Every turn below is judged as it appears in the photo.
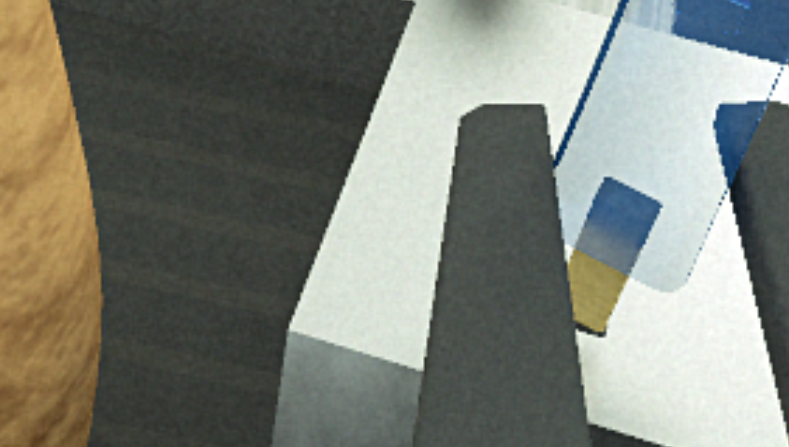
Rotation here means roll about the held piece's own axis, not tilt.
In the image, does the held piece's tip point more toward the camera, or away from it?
away

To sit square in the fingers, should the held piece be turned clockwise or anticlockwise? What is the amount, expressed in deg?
29° anticlockwise
